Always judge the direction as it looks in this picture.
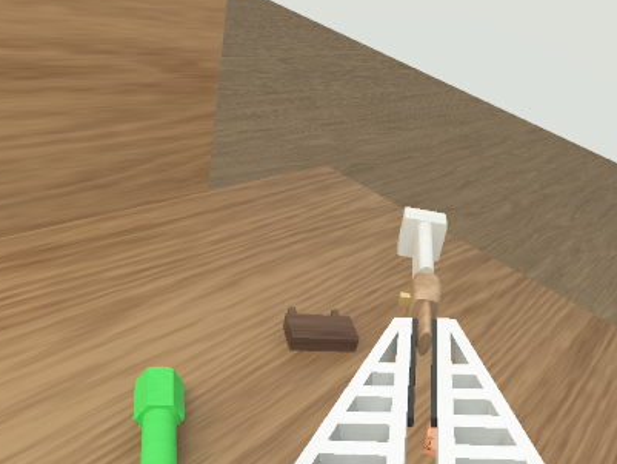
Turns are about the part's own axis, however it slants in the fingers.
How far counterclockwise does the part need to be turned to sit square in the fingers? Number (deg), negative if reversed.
11
